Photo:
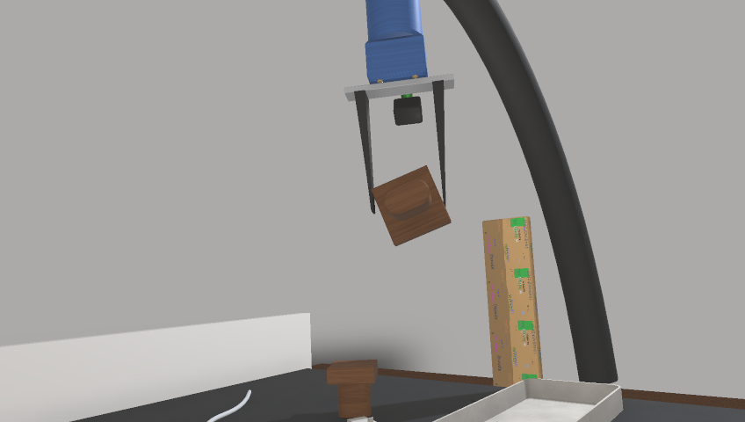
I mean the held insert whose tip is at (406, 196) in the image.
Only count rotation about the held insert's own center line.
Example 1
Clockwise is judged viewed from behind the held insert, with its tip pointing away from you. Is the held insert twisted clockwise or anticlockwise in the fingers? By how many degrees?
clockwise, 18°
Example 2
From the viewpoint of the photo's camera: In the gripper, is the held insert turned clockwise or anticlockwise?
anticlockwise
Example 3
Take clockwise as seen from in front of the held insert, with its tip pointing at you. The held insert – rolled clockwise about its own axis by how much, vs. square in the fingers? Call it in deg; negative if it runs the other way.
-18
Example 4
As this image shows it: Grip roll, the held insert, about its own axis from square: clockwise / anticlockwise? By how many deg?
anticlockwise, 18°
